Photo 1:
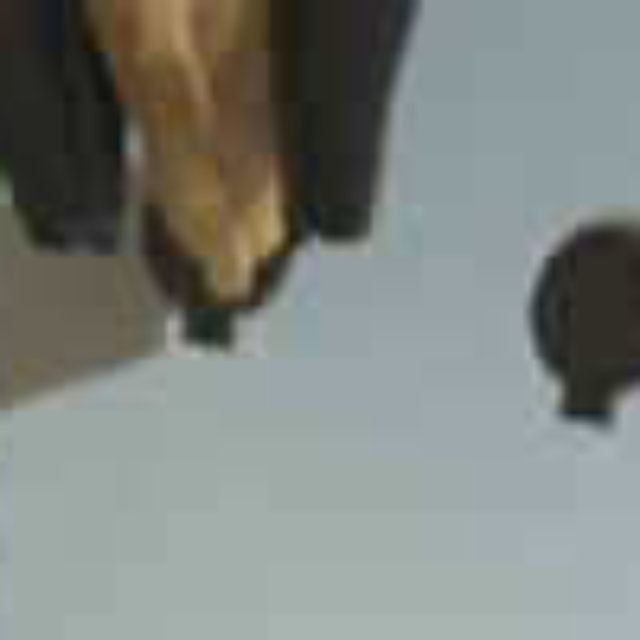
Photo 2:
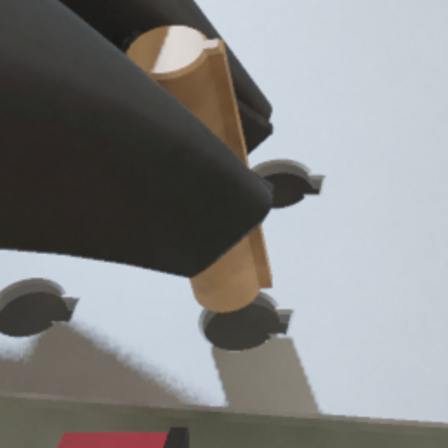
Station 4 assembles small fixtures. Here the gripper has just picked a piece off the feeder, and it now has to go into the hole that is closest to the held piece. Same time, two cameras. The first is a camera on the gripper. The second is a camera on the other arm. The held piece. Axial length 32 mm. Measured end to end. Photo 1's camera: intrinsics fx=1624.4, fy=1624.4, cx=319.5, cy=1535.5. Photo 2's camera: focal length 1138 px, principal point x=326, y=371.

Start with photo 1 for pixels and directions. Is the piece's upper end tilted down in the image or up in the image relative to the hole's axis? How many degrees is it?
Up, 1°

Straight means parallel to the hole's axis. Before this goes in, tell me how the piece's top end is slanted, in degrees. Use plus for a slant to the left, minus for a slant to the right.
+2°

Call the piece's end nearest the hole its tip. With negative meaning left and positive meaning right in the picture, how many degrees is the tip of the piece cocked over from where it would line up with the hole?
2°

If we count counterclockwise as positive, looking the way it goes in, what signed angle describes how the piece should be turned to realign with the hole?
-11°

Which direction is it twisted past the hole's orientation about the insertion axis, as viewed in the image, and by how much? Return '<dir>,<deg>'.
counterclockwise,11

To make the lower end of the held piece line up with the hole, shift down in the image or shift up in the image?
Down

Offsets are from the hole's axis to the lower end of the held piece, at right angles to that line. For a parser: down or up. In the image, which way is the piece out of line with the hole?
up
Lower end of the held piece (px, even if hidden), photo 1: x=229, y=187
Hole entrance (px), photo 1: x=215, y=228
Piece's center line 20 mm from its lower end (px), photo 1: x=189, y=27
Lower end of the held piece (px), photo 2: x=227, y=288
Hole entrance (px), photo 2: x=239, y=319
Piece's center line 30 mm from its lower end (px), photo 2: x=171, y=70
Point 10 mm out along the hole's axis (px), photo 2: x=226, y=257
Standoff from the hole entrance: 4.0 mm
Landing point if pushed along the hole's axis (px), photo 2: x=233, y=312
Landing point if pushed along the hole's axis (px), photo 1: x=233, y=210

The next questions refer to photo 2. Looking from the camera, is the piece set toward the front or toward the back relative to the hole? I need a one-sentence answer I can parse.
It is set toward the back.

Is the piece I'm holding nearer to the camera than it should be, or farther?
It's farther than it should be.

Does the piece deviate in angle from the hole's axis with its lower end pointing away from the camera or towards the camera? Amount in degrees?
Away, 1°
